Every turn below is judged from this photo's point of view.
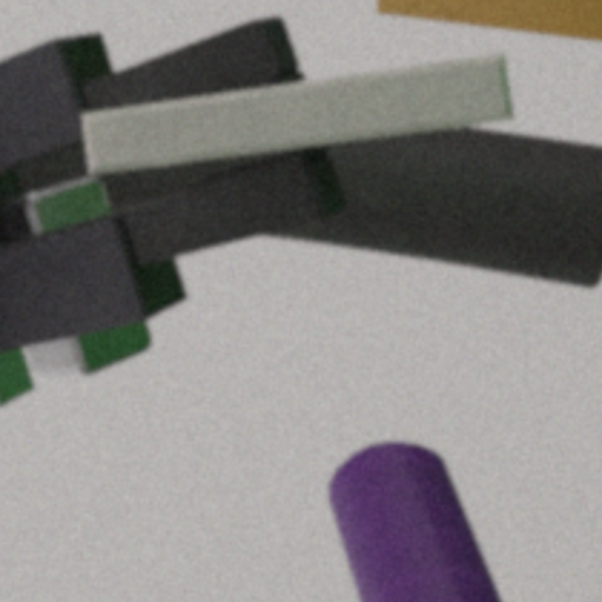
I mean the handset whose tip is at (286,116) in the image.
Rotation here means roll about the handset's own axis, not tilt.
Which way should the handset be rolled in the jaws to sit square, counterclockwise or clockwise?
counterclockwise
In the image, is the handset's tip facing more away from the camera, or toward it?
toward
